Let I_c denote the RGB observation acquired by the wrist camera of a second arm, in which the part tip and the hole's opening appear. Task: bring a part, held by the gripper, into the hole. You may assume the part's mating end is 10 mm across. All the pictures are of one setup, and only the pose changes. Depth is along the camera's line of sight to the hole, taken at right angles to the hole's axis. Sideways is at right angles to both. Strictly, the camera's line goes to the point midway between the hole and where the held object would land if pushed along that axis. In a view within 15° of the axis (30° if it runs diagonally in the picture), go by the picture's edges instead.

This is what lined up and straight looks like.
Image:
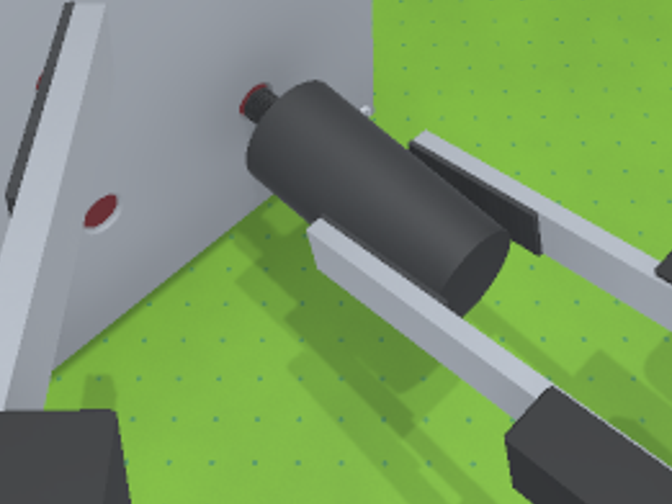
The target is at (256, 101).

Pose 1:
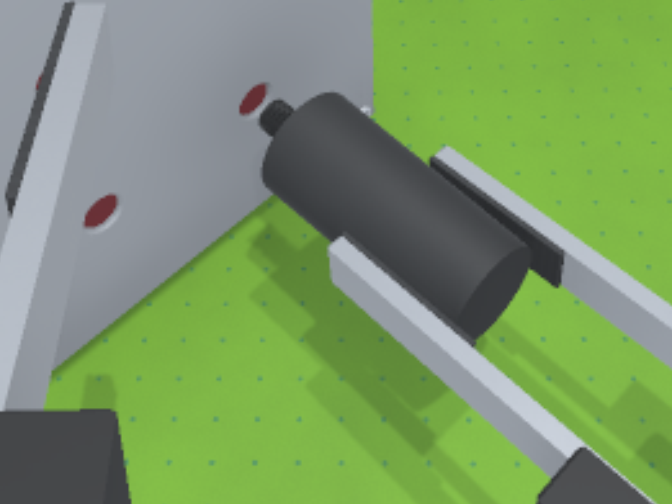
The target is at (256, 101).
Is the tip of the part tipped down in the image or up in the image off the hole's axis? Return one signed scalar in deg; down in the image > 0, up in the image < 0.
0
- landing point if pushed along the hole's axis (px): (255, 100)

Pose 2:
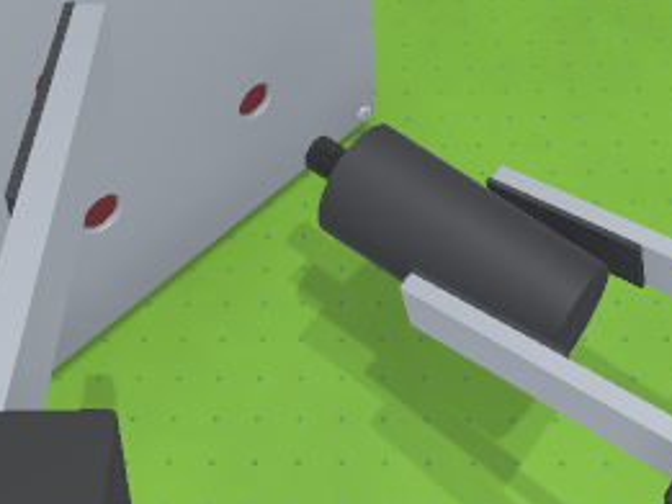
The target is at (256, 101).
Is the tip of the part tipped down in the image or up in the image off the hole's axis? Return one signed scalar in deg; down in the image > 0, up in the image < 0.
6
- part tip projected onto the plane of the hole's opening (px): (256, 101)

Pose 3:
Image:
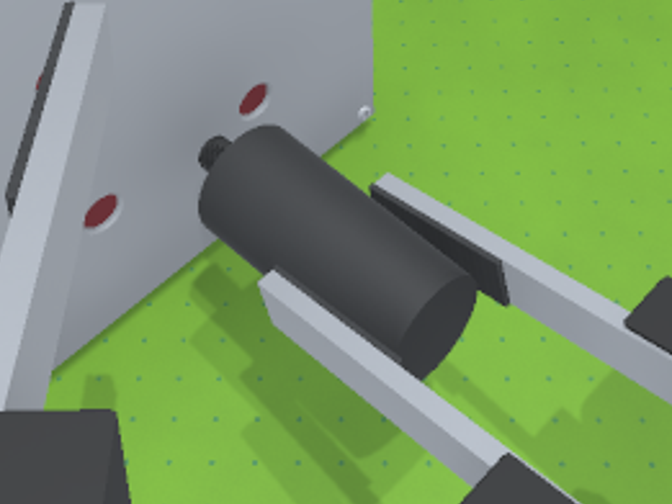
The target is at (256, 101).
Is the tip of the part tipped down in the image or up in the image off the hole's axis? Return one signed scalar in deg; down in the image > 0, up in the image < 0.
3
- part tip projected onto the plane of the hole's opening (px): (198, 138)

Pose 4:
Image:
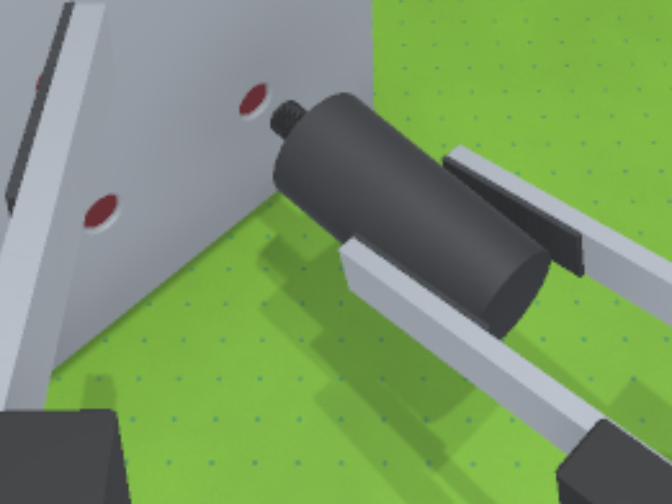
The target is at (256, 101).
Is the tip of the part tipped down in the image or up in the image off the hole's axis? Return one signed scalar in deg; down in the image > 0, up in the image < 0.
0
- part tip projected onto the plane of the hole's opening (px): (254, 91)

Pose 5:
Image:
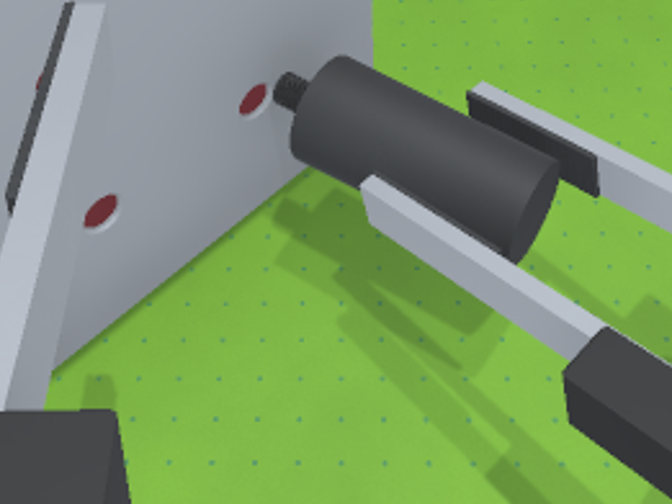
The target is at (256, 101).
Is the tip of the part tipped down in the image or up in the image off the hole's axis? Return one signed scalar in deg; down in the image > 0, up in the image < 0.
11
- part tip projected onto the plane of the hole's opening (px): (279, 85)

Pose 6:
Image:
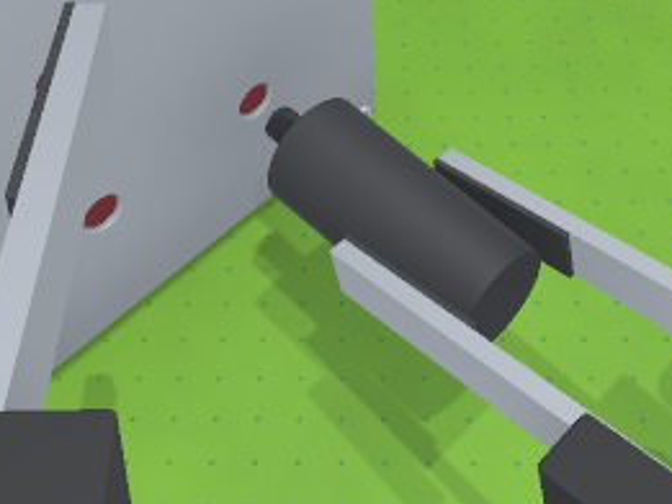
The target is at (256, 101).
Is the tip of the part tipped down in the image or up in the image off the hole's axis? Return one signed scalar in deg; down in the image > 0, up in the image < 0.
0
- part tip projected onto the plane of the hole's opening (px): (255, 101)

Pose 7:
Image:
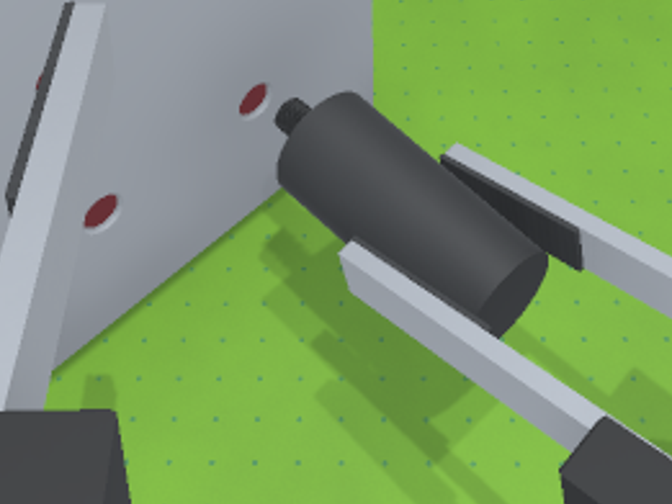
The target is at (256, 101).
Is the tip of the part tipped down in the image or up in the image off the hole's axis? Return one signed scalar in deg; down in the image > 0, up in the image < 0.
-1
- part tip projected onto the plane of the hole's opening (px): (262, 91)
